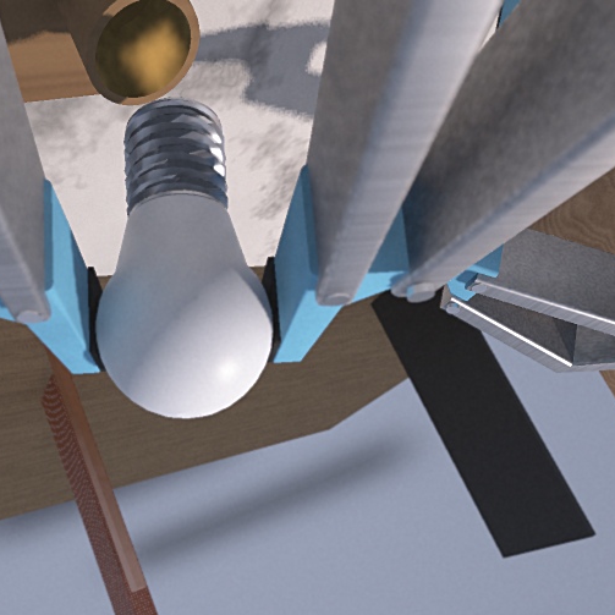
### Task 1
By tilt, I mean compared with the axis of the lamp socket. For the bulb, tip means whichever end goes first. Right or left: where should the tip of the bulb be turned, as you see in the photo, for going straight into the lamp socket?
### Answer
left
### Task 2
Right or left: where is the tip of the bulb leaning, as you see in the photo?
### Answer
right
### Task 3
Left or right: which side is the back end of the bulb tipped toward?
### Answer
Left
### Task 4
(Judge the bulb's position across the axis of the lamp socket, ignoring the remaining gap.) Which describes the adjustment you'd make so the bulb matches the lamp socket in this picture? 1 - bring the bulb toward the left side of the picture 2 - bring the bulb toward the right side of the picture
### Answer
2
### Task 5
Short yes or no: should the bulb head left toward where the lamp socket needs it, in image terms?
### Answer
No
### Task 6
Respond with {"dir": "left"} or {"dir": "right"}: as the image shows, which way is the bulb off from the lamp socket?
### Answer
{"dir": "left"}
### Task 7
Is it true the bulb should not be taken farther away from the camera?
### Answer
Yes
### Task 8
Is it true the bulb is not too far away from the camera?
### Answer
No
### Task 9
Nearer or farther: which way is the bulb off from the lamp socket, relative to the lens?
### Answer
Farther
